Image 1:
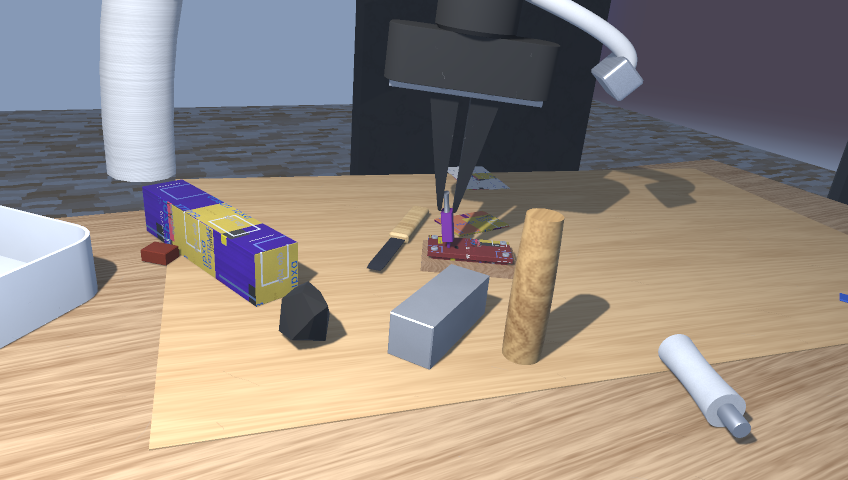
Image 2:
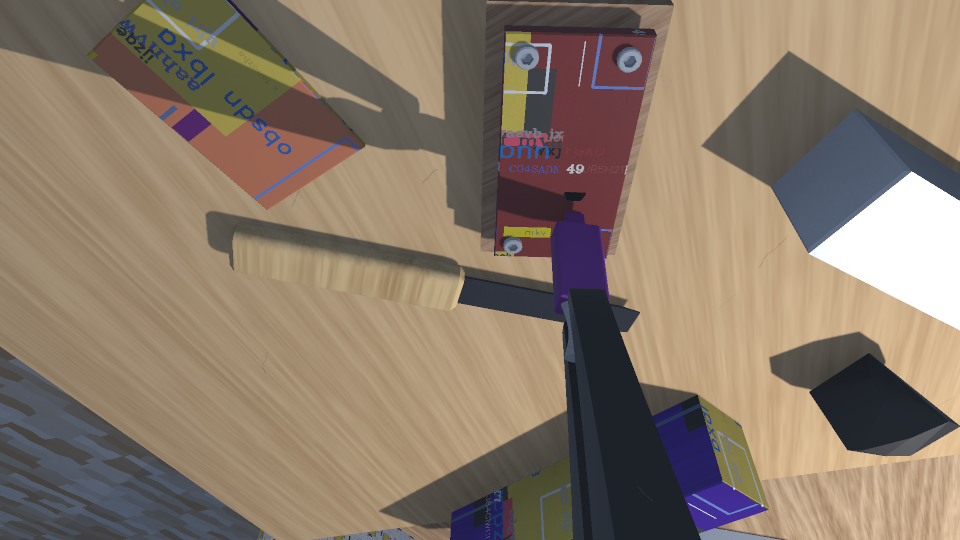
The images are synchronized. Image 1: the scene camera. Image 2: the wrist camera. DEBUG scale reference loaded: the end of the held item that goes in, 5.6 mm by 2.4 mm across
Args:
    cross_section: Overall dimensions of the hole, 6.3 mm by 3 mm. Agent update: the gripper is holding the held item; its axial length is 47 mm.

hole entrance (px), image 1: (456, 247)
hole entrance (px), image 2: (574, 196)
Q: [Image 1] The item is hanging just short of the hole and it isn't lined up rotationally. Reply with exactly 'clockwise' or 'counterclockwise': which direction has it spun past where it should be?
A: clockwise
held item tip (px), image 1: (448, 246)
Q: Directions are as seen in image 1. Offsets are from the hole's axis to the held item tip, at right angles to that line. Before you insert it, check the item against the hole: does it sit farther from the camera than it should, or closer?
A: Closer
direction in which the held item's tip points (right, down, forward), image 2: [0.03, -0.79, 0.62]
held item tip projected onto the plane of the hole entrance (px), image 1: (448, 247)
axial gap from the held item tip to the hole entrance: 0 mm
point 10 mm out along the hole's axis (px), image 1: (457, 236)
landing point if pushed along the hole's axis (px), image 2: (573, 215)
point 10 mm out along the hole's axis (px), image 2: (577, 218)
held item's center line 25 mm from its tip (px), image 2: (579, 284)
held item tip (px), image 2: (573, 215)
